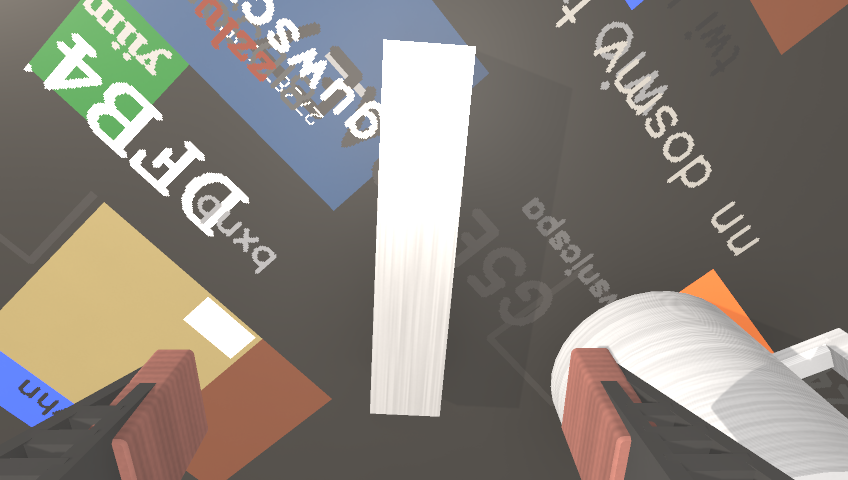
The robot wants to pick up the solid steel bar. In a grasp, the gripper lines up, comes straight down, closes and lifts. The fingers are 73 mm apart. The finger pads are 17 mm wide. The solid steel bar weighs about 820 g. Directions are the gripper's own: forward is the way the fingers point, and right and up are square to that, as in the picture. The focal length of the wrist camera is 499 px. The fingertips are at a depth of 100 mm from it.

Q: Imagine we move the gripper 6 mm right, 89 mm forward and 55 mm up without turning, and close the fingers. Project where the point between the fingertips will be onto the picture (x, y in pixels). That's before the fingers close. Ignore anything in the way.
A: (414, 78)

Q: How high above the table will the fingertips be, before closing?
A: 15 mm

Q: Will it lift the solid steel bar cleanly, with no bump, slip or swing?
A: No.

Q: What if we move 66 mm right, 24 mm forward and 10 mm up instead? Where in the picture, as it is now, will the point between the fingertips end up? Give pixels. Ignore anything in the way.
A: (665, 290)

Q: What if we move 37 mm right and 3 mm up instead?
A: (571, 375)

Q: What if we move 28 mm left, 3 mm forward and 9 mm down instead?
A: (256, 415)

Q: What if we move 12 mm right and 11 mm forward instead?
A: (442, 357)

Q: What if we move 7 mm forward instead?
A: (386, 369)
